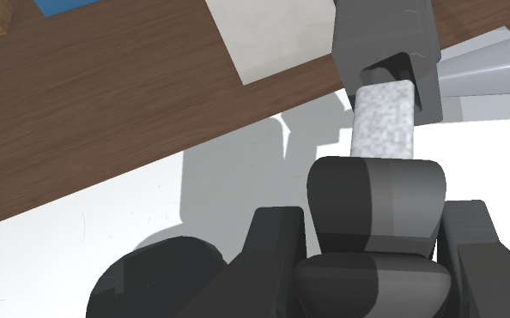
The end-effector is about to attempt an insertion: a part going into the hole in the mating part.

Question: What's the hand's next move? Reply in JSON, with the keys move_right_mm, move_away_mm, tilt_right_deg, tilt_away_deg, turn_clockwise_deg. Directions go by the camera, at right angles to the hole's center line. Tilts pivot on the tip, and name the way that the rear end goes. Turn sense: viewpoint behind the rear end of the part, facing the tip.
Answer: {"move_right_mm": 1.2, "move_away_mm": 5.2, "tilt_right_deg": 3, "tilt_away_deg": -11, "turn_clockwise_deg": -13}

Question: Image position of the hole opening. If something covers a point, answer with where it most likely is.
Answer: (390, 87)

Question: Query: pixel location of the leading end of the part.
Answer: (384, 105)

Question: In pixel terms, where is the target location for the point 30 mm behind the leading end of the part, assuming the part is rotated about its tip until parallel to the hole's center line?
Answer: (386, 246)

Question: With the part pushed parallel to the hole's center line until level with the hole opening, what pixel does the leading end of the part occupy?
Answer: (384, 69)
